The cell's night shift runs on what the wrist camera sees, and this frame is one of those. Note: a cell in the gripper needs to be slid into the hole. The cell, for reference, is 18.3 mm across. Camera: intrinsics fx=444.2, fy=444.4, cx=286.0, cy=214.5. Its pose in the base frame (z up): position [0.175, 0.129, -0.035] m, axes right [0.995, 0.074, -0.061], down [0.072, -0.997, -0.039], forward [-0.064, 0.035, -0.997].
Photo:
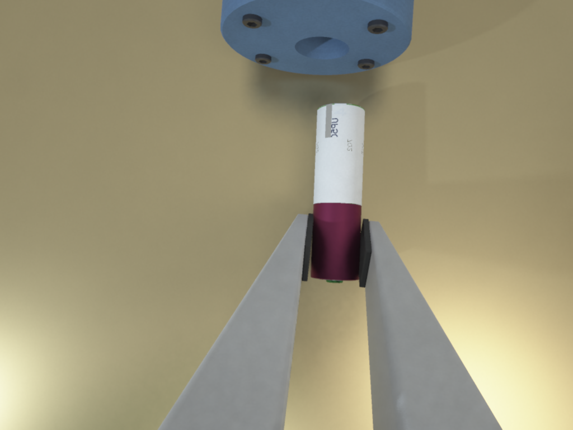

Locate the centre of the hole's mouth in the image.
(321, 48)
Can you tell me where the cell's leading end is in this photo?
(341, 110)
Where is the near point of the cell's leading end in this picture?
(342, 102)
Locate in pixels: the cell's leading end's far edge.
(339, 117)
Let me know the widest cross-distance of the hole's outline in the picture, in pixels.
54 px
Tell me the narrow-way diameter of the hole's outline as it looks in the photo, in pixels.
22 px
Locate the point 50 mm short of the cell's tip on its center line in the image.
(336, 239)
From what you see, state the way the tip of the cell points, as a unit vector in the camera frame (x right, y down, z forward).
[0.05, -1.00, 0.07]
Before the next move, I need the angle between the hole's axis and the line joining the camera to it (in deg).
67 degrees
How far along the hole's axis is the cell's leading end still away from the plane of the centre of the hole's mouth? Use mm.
18.8 mm
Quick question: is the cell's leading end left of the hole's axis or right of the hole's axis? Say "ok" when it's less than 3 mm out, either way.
Right
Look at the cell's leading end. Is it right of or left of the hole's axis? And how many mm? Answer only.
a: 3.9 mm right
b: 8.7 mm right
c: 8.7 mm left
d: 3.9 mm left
b
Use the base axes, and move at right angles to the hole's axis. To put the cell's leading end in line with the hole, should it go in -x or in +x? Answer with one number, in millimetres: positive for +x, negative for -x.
-8.9
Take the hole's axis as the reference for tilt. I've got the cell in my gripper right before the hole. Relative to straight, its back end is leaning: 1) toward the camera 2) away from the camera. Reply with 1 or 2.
1
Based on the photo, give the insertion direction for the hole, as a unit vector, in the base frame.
[0.00, 1.00, 0.00]
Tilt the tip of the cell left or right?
Right
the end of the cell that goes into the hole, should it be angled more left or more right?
right
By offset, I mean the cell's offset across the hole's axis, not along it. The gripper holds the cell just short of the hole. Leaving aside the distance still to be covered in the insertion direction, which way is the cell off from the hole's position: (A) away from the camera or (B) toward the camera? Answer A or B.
A
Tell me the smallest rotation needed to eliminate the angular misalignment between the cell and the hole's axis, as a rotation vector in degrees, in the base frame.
[2, 0, -2]
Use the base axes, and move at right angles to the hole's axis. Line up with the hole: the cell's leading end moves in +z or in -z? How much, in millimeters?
+z, 11.9 mm
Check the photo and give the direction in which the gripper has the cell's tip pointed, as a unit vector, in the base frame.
[-0.03, 1.00, -0.04]
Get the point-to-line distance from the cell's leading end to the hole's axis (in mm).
14.9 mm
